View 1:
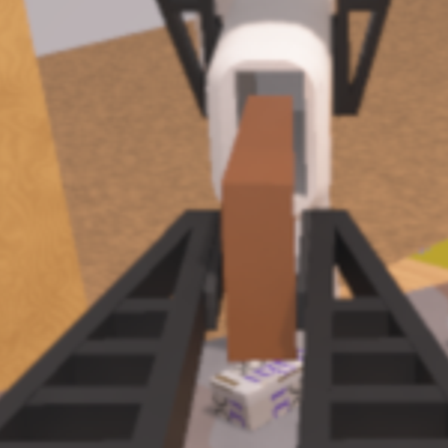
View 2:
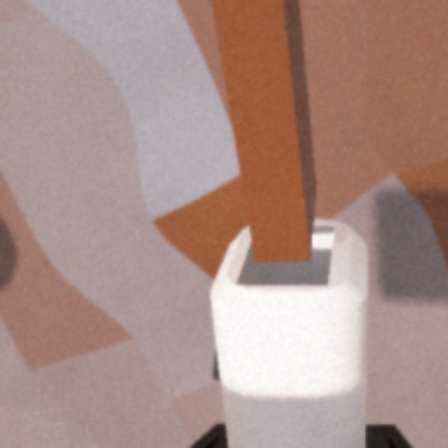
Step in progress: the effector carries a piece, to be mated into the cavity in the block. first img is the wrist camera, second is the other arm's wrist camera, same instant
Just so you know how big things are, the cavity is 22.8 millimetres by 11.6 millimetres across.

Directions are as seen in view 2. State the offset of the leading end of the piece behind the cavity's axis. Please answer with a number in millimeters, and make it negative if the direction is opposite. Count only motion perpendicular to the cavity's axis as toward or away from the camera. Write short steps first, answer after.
View 2: tip at (287, 224), cavity at (289, 253)
View 1: tip at (271, 151), cavity at (271, 135)
Let g be the gap along the axis, d the offset away from view 2's camera, and s the offset to the right in view 2
s ≈ 0.0 mm
In view 2 it looks 3.8 mm out along the axis: 0.94 g + 0.34 d = 3.8
In view 1 it looks 2.5 mm out along the axis: 0.36 g + 0.9 d + 0.26 s = 2.5
Solving: g = 3.6 mm, d = 1.4 mm
=> 1.4
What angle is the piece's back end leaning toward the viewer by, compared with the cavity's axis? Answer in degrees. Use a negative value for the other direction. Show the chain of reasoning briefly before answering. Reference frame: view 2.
If it were straight, the piece would be seen about 72° from end-on
It's seen about 60° from end-on
Its back end leans 72 - 60 = 12° toward the viewer, so its tip points away from the viewer
=> 12
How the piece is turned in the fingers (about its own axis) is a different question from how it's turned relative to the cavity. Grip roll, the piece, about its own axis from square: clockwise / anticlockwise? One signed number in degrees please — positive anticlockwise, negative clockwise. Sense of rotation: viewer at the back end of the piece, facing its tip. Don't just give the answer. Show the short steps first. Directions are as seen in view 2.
Across its tip, its midline runs from (261, 224) to (313, 223)
Square in the fingers, that would run from (261, 224) to (313, 223)
So it's rolled about 0°
=> 0
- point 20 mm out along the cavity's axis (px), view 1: (264, 182)
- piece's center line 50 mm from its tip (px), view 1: (266, 211)
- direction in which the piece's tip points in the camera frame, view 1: [-0.06, -0.27, 0.96]
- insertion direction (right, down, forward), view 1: [-0.01, -0.48, 0.88]
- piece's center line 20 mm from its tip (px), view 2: (268, 69)
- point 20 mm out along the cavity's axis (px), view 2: (281, 93)
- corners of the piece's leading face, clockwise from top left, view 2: (267, 190), (316, 188), (310, 261), (255, 263)
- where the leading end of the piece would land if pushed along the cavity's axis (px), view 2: (289, 249)
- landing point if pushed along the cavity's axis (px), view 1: (272, 143)
